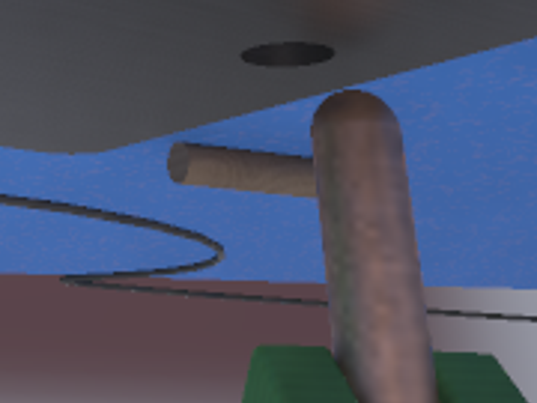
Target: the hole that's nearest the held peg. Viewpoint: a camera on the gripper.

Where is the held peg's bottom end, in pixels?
(350, 91)
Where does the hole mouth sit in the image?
(287, 55)
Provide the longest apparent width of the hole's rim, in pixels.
96 px
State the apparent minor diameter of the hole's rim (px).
25 px
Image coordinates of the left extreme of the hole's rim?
(240, 57)
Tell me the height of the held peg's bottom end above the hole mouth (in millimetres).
3.0 mm
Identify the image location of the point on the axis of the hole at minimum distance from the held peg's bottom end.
(290, 82)
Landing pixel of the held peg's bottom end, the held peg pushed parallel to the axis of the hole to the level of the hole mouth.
(347, 64)
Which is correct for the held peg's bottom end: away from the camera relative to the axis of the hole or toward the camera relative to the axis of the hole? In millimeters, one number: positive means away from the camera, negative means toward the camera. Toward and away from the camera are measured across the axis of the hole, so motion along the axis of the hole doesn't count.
5.1
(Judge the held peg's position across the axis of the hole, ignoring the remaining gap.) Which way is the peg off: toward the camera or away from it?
Away from the camera, 5.1 mm.
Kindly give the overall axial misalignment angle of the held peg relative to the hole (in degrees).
0 deg
